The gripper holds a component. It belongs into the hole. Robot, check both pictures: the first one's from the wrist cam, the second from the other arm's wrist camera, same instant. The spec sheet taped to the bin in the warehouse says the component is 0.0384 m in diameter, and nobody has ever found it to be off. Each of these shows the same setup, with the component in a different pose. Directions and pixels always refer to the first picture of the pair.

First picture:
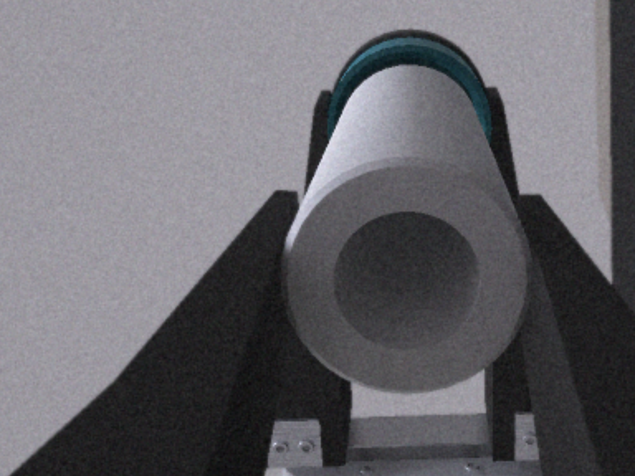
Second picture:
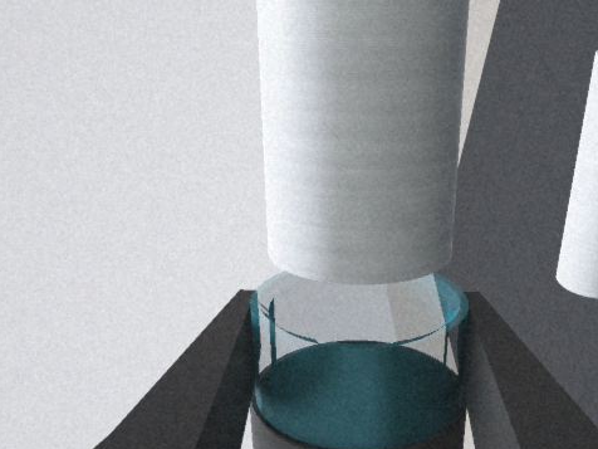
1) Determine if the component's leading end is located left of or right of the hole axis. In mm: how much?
0.0 mm

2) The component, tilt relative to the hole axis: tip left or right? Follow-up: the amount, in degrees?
0°

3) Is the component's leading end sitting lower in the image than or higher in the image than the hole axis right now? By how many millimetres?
0.0 mm

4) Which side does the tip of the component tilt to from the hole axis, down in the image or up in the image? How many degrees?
0°
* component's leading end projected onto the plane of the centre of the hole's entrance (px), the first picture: (409, 127)
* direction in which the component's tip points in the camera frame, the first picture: [-0.03, -0.26, 0.97]

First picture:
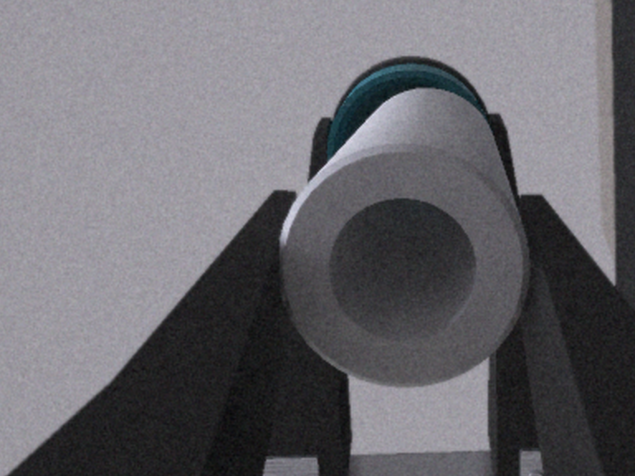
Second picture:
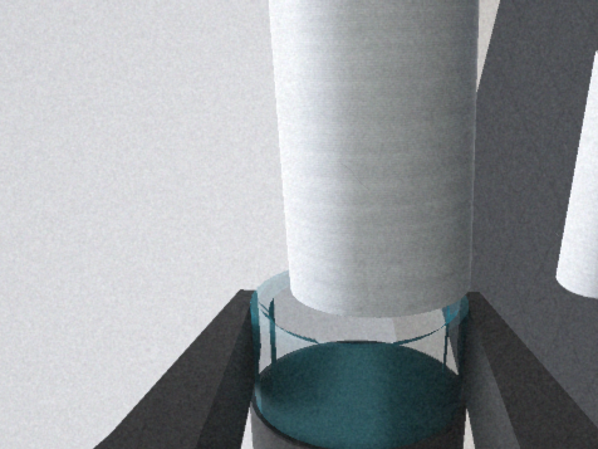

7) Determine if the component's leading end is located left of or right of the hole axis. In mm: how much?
right, 4.4 mm

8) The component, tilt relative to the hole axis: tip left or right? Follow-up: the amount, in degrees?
right, 3°

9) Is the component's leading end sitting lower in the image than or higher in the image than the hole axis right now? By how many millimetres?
lower, 0.3 mm

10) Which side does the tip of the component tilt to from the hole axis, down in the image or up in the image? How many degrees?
down, 2°
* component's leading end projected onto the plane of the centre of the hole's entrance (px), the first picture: (426, 155)
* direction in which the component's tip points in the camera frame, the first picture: [0.02, -0.19, 0.98]

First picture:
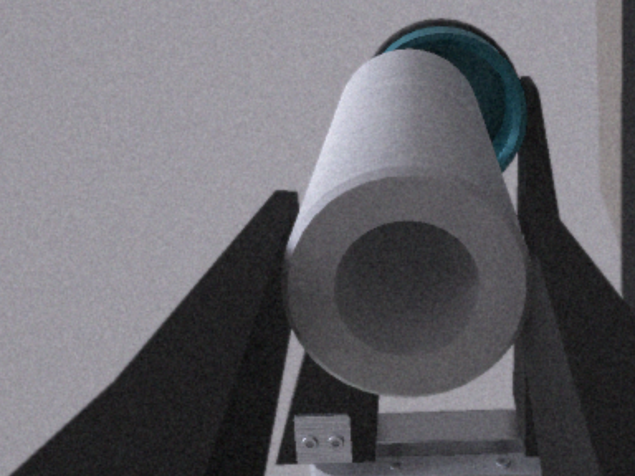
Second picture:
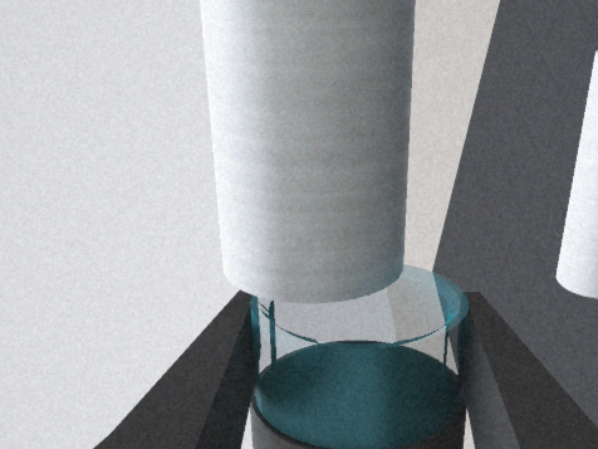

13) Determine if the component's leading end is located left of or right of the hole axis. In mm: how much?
left, 9.9 mm

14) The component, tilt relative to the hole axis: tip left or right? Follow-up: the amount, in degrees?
0°

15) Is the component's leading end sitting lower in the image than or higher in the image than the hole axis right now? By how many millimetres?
higher, 0.8 mm

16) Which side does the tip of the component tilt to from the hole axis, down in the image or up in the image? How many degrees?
up, 3°
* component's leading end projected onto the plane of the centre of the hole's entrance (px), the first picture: (408, 114)
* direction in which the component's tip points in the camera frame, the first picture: [-0.03, -0.31, 0.95]

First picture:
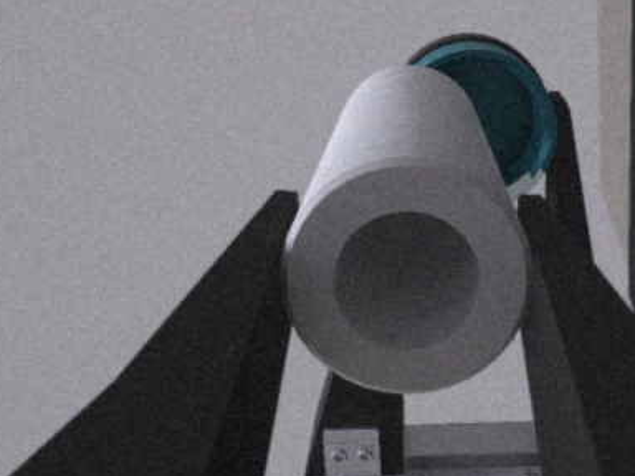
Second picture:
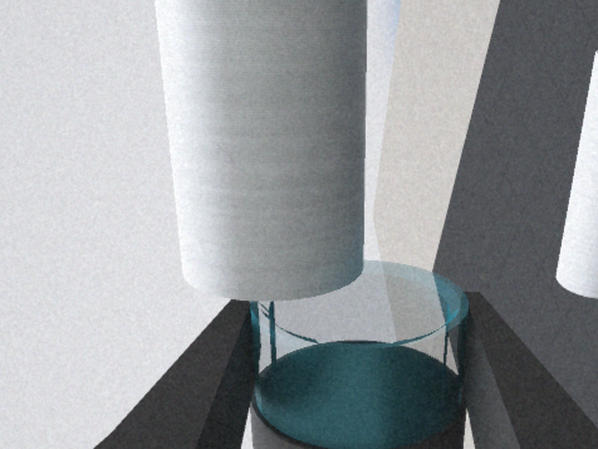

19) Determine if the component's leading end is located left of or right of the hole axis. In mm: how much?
left, 18.4 mm

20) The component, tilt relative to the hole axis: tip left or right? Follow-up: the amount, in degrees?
0°

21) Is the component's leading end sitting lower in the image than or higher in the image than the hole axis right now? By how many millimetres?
higher, 0.9 mm

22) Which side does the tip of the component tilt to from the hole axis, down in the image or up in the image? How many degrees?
0°
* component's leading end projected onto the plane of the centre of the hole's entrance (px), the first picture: (409, 130)
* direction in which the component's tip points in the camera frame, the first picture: [-0.03, -0.26, 0.97]

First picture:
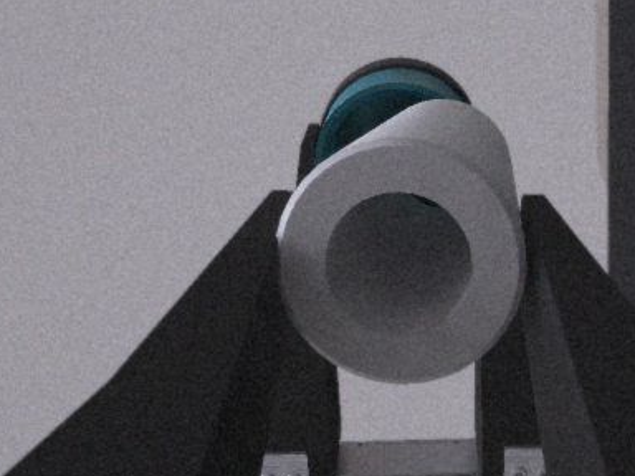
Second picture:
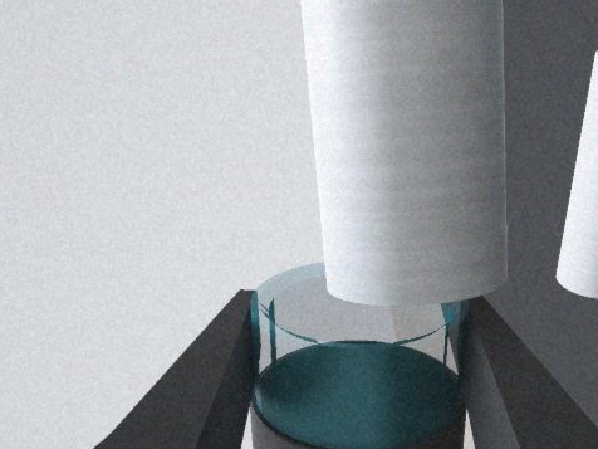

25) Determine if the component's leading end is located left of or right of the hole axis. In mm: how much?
right, 12.1 mm

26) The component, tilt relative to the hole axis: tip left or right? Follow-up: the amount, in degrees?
right, 5°

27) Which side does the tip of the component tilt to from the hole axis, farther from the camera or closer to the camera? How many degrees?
farther, 8°
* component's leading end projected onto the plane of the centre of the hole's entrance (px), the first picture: (441, 164)
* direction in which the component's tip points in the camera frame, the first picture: [0.06, -0.16, 0.99]
